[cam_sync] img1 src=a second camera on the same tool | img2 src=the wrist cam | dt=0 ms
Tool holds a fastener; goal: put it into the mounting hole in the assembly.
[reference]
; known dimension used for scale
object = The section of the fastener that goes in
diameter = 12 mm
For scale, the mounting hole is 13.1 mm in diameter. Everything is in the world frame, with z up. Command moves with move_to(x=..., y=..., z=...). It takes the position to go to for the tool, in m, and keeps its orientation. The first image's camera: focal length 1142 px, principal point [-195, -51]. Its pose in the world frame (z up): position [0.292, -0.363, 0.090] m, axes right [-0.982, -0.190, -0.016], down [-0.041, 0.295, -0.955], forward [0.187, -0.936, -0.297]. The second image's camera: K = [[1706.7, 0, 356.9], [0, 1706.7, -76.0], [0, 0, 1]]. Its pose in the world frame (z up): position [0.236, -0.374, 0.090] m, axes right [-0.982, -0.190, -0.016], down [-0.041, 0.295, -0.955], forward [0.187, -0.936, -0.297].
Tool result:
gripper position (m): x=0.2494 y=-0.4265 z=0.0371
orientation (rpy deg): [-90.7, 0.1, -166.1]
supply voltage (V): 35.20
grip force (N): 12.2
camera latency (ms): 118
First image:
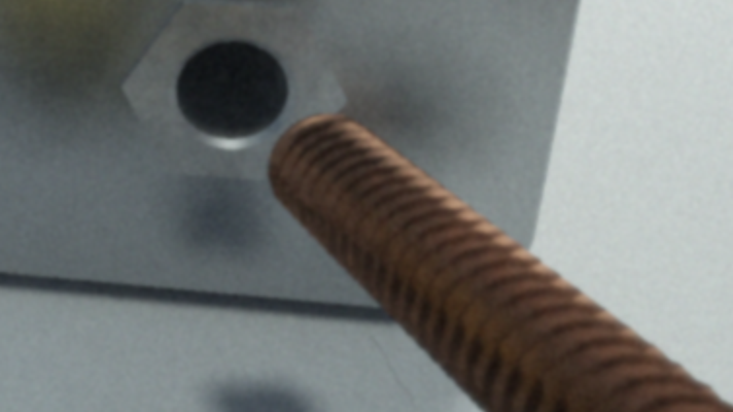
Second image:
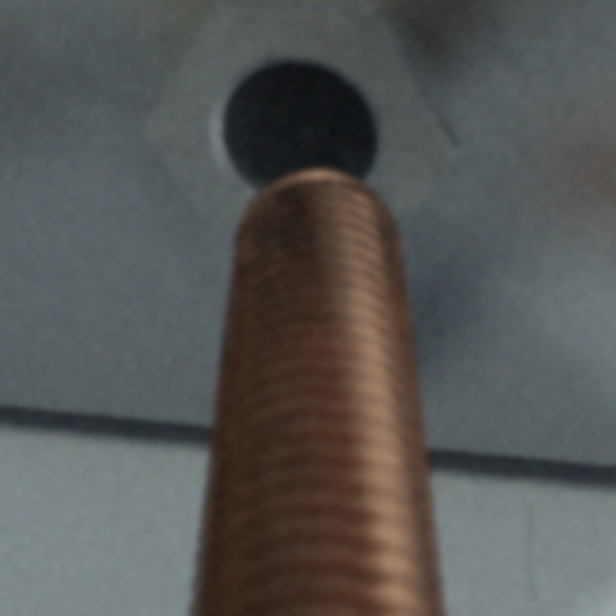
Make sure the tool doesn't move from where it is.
move_to(x=0.2494, y=-0.4265, z=0.0371)

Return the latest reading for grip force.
12.2 N
